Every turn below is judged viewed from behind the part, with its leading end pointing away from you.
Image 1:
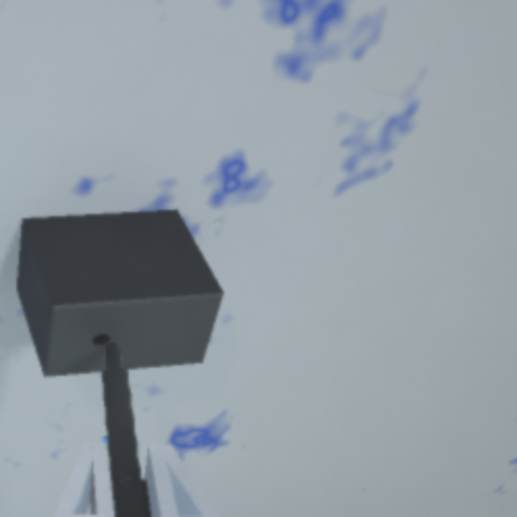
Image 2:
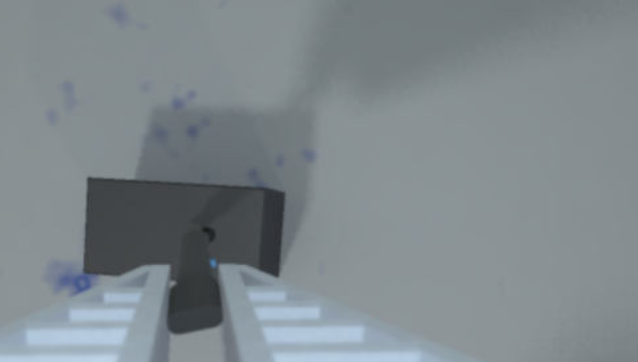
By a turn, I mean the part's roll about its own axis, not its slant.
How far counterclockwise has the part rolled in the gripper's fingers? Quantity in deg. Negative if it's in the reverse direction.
11.5
